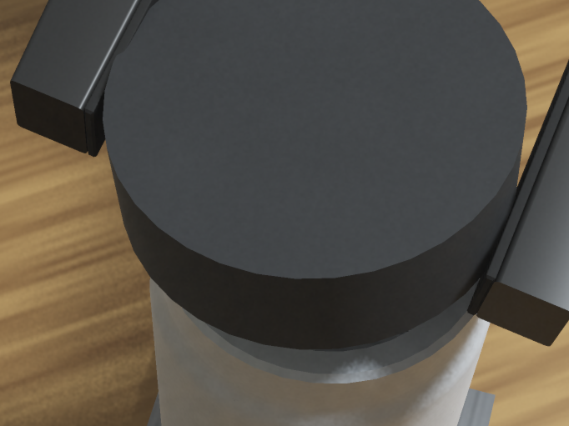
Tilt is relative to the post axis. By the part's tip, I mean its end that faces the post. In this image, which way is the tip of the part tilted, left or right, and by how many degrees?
Right, 5 degrees
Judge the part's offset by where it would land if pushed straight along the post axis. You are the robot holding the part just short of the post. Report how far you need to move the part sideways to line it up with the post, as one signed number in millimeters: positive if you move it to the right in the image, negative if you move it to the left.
+2.0 mm
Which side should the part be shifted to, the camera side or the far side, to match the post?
The far side, 1.0 mm.
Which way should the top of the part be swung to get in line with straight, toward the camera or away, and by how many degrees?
Toward the camera, 4°
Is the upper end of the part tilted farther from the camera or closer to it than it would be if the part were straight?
farther
